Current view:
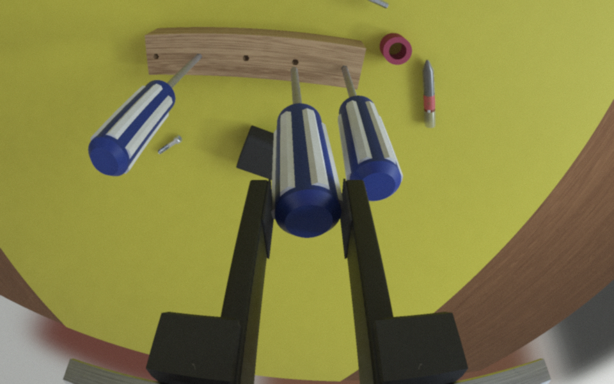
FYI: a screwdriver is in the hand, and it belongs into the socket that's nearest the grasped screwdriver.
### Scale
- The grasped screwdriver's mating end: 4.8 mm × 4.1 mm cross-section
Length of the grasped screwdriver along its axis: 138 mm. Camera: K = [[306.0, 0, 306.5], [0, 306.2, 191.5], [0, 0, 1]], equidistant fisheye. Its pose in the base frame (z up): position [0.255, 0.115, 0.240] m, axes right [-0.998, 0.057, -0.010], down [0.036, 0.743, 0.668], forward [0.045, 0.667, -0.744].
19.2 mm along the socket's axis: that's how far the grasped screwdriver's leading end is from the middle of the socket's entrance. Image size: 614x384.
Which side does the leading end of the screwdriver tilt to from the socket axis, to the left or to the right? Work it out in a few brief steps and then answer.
Leading end at (294, 69)
50 mm back along its center line: (296, 98)
If it were straight, that would be at (289, 100)
The difference has a component of 6.9 px to the right
At about 1.91 px/mm, that's 6.9 / 1.91 = 3.6 mm
Its back end leans asin(3.6 / 50) = 4° that way, so its leading end points to the left
=> Left
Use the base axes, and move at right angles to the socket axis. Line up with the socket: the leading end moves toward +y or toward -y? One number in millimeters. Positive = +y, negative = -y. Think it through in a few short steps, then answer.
Move to the right ≈ 0.1 mm, along [-0.98, 0.21, 0.00]
Move further from the camera ≈ 0.8 mm, along [0.21, 0.98, 0.00]
y: 0.1 × 0.21 + 0.8 × 0.98 = 0.8 mm
=> 0.8
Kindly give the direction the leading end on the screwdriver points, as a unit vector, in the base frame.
[0.08, 0.01, -1.00]
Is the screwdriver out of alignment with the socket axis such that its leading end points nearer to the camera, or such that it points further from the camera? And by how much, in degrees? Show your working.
Leading end at (294, 69)
50 mm back along its center line: (296, 98)
If it were straight, that would be at (289, 100)
The difference has a component of 2.5 px nearer to the camera
At about 1.71 px/mm, that's 2.5 / 1.71 = 1.5 mm
Its back end leans asin(1.5 / 50) = 2° that way, so its leading end points further from the camera
=> 2 degrees further
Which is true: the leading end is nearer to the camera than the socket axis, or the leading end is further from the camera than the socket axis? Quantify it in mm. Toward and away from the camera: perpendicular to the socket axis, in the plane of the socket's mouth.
0.8 mm nearer
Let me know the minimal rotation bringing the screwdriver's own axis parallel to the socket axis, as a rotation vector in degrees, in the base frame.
[-1, 4, 0]
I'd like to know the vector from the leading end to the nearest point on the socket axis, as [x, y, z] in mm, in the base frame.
[0.1, 0.8, 0.0]
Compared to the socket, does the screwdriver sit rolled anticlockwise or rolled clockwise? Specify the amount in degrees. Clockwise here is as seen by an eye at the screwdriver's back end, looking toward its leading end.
Hard to tell from this view: somewhere between 17 degrees clockwise and 21 degrees anticlockwise. I'd look again from closer, or from another side.
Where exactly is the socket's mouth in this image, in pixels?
(295, 62)
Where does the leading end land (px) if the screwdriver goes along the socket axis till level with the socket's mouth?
(295, 61)
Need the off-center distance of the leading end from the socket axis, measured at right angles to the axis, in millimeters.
0.8
